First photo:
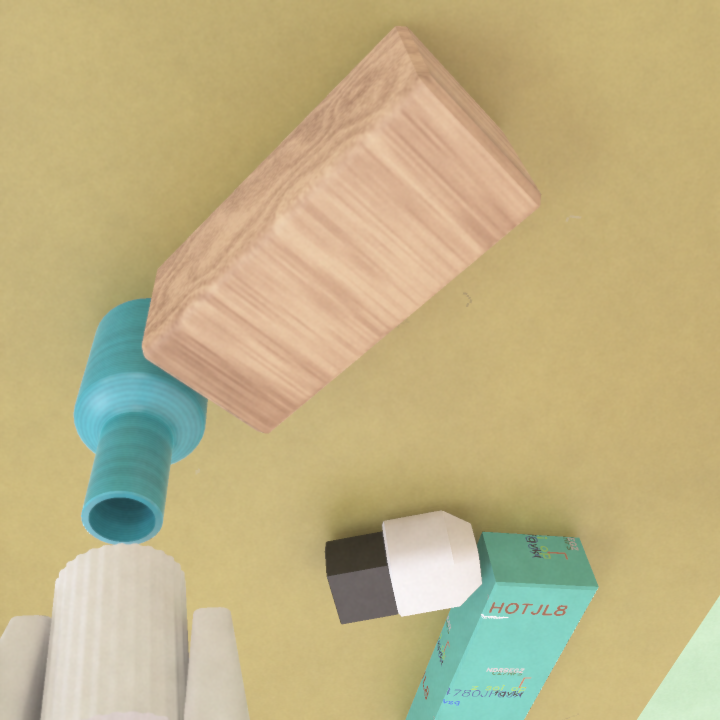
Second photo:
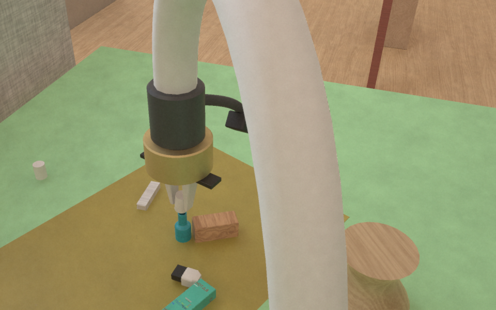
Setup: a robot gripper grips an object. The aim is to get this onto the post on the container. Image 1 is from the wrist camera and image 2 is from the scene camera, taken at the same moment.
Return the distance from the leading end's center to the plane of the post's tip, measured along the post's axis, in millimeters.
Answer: 10.0
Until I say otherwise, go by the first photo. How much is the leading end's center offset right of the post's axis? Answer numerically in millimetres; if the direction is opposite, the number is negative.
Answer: 1.5
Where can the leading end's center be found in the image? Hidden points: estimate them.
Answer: (121, 585)
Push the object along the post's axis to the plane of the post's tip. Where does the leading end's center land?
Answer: (130, 532)
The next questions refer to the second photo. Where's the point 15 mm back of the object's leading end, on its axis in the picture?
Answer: (181, 200)
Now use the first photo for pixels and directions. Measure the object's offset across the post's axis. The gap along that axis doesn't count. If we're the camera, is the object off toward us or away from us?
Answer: away from us
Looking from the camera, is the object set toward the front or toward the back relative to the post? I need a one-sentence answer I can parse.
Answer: It is set toward the back.
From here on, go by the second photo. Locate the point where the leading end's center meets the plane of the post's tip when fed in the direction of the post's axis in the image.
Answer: (181, 214)
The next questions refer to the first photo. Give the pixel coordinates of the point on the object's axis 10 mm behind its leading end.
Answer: (119, 646)
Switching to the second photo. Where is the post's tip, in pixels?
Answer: (182, 212)
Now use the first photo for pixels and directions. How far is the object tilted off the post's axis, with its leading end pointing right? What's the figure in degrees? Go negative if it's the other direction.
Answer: -6
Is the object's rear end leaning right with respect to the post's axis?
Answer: Yes
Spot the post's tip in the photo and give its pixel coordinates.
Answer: (122, 520)
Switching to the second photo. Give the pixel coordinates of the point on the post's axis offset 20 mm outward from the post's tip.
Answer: (181, 201)
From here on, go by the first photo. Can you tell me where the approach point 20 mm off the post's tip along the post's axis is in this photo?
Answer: (101, 635)
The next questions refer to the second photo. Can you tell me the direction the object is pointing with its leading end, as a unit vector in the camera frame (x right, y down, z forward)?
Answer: [-0.13, 0.77, 0.62]
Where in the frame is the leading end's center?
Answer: (181, 208)
